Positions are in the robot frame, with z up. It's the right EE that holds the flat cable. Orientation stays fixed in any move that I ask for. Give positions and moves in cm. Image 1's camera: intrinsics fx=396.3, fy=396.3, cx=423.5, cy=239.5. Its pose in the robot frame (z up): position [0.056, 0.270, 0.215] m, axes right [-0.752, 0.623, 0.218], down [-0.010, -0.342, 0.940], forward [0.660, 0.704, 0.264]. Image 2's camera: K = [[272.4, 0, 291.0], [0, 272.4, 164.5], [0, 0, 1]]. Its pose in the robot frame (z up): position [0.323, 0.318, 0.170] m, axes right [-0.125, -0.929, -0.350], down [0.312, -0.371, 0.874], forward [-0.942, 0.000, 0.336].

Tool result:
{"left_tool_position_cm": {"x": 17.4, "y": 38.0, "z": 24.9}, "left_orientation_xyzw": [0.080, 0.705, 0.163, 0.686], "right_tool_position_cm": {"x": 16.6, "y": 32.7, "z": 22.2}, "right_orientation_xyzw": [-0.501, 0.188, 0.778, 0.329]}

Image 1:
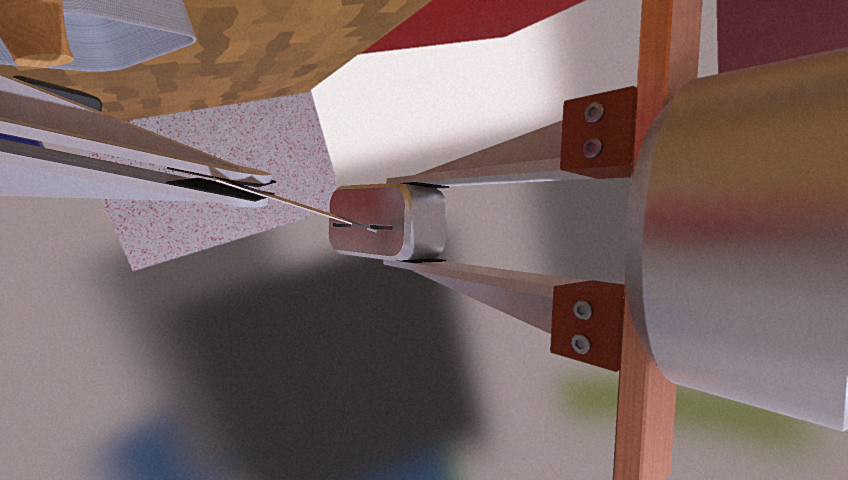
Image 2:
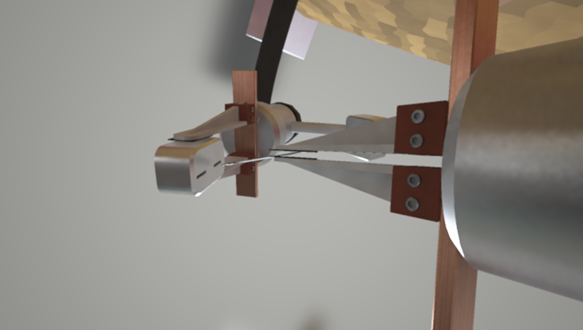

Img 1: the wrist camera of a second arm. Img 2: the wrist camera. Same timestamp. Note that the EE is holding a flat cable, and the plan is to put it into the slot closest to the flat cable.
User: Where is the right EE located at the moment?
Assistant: {"x": 16.6, "y": 32.7, "z": 22.2}
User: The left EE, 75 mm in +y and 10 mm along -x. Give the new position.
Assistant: {"x": 16.4, "y": 45.5, "z": 24.9}
